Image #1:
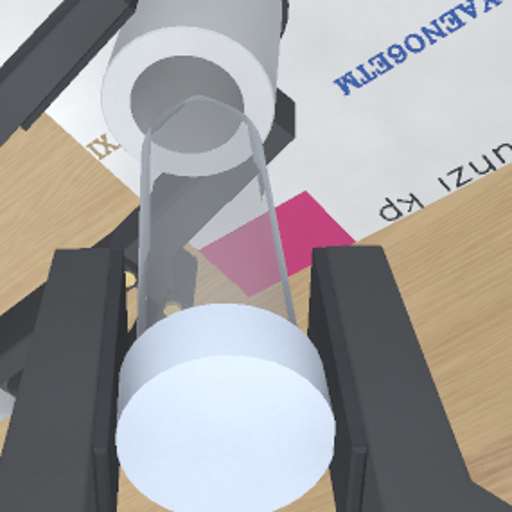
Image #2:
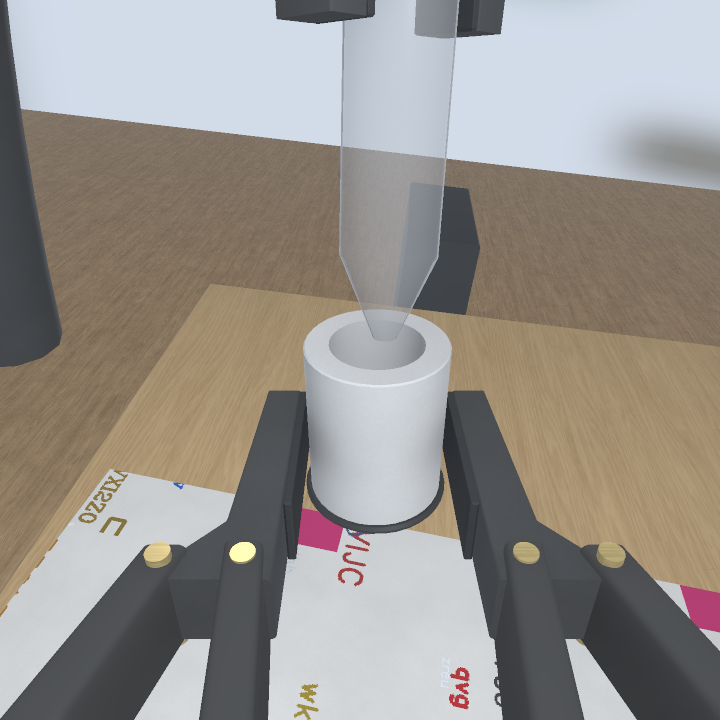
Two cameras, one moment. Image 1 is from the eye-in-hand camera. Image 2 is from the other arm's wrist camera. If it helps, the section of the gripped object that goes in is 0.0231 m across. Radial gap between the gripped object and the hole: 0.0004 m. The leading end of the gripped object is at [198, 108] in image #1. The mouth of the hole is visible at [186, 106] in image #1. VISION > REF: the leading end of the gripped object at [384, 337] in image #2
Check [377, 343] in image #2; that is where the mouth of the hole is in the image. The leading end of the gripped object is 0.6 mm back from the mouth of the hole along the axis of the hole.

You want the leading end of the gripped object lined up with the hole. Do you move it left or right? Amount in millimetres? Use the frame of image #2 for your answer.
Left, 2 mm

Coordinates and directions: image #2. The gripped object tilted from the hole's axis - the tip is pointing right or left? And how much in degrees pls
Left, 1 deg

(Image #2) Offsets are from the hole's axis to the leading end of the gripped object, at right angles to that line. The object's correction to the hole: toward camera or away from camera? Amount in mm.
Toward camera, 2 mm.

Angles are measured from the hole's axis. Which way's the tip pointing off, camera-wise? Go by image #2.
Toward the camera.

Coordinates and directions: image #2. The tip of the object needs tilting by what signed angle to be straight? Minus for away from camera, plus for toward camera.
-10°
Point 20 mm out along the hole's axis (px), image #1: [175, 160]
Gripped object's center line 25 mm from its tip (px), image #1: [203, 166]
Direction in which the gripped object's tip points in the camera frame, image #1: [0.00, -0.50, 0.87]
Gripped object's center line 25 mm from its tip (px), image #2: [389, 235]
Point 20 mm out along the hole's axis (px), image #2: [378, 267]
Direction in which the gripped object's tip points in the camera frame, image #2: [-0.03, 0.92, 0.39]
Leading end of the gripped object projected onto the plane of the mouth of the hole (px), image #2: [384, 339]
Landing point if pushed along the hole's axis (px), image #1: [198, 106]
